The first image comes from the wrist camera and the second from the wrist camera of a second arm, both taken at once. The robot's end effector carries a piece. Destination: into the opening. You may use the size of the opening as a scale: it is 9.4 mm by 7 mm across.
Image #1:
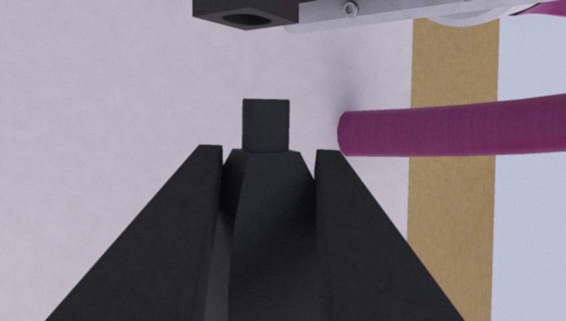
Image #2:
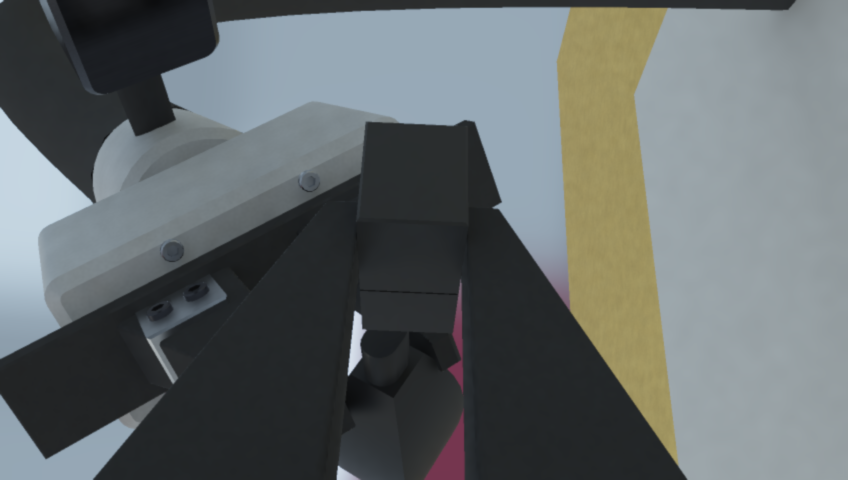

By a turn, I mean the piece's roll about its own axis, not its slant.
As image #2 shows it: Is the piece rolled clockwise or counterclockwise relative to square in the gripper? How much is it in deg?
Counterclockwise, 25°

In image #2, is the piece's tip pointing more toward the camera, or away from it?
Toward
